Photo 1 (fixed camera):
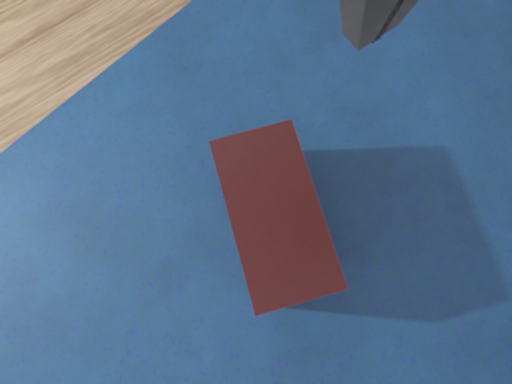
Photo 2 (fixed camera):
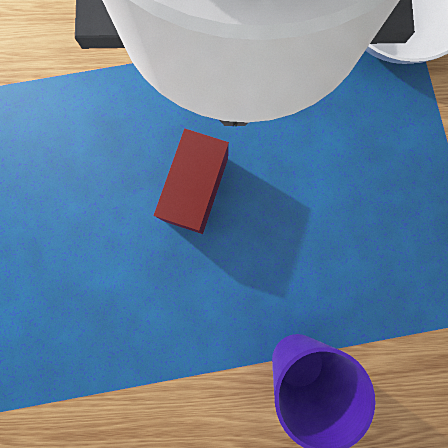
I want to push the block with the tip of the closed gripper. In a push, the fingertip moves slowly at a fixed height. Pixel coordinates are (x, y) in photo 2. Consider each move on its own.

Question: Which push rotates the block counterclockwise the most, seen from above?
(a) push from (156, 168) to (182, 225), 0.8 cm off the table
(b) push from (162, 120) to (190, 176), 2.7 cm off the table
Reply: (a)
